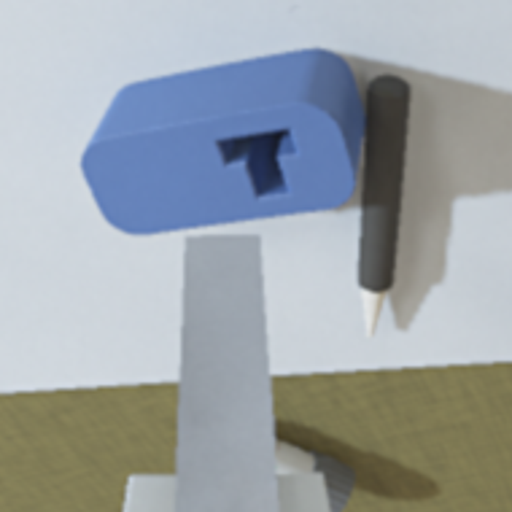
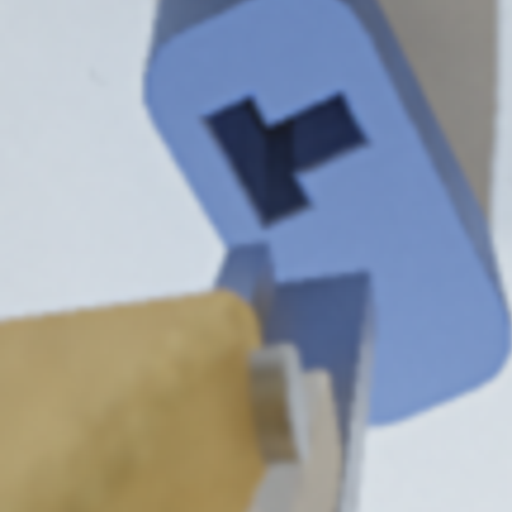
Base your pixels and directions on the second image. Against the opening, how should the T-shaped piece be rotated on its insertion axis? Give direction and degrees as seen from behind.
Anticlockwise 17°

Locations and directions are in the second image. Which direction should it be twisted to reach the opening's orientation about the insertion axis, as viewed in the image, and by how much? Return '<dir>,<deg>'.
counterclockwise,17

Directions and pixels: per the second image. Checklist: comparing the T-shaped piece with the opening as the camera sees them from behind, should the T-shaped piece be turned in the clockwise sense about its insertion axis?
No

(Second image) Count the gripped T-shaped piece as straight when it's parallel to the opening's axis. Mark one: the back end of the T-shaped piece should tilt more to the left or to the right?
right

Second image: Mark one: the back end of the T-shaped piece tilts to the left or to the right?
left

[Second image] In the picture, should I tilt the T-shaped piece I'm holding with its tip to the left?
Yes

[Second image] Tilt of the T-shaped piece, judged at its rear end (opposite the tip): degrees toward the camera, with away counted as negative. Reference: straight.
11°

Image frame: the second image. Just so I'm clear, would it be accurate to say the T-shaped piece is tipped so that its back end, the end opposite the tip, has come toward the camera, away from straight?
Yes

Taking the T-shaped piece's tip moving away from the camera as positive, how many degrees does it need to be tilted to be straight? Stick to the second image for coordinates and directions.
-11°

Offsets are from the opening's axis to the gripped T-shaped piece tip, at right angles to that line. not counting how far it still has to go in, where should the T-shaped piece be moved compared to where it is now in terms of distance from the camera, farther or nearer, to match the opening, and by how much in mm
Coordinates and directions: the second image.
nearer, 2.1 mm
